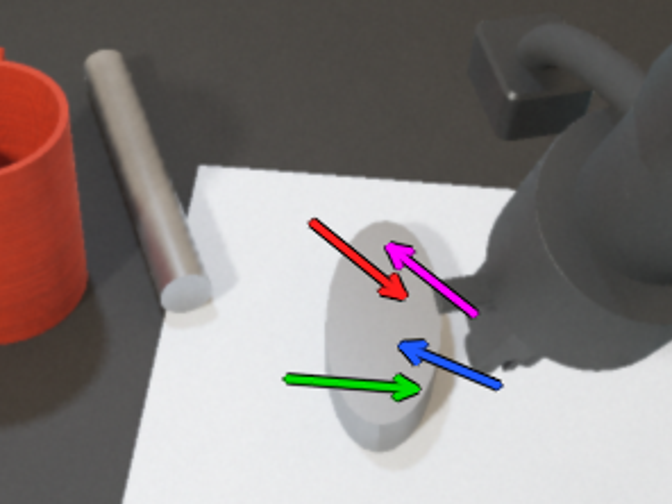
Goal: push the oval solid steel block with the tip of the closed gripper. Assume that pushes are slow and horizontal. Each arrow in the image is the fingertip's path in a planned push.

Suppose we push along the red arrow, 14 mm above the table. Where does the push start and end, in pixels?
From [313, 223] to [402, 295]

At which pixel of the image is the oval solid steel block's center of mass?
[382, 329]

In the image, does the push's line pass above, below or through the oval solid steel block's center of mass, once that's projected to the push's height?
Above it

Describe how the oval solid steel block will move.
It slides, and turns clockwise by about 30° (seen from above).
